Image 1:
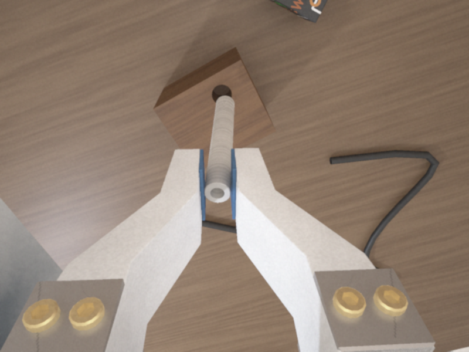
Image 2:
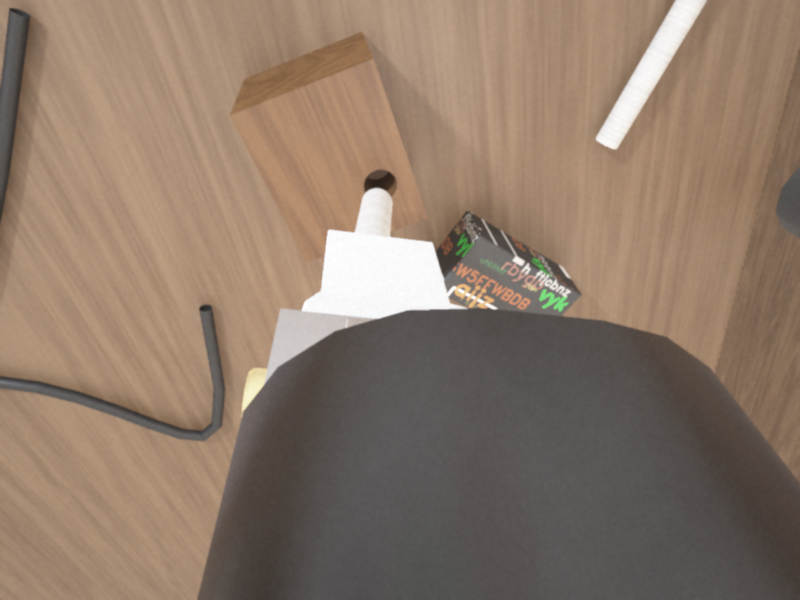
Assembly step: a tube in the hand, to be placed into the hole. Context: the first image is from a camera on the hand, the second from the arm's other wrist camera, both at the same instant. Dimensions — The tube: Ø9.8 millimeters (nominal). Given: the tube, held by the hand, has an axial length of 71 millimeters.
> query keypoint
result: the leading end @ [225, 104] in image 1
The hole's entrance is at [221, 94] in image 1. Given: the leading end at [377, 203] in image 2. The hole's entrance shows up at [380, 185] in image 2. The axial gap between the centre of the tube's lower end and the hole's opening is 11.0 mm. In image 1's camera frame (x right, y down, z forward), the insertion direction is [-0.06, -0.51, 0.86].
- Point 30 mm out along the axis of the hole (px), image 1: [223, 112]
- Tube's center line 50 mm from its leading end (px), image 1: [220, 159]
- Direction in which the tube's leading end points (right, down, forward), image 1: [0.02, -0.64, 0.77]
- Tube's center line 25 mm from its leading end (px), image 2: [372, 232]
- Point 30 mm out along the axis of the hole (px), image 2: [390, 226]
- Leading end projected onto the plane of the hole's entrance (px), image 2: [374, 189]
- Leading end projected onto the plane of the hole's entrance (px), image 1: [224, 98]
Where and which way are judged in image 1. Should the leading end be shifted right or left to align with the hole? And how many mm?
Left, 1.4 mm
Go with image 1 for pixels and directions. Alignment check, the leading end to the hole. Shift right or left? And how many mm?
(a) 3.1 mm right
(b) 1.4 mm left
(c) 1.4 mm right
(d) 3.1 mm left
b
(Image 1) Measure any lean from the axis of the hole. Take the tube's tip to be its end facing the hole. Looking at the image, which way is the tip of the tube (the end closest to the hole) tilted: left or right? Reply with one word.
right
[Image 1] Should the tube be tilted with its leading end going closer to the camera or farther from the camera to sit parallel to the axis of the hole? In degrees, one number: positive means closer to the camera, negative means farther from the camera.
-8.7
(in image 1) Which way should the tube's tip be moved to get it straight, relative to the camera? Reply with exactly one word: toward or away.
away
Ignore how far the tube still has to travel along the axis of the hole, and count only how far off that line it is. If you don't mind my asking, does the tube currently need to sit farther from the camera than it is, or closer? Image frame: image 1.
closer
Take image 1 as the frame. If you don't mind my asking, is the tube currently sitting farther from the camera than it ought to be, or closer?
farther
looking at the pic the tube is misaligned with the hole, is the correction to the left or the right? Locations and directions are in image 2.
to the right
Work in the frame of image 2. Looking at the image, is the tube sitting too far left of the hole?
Yes
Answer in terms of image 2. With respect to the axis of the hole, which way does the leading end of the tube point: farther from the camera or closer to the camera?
Farther
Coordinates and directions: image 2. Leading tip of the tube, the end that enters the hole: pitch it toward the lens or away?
Toward the lens
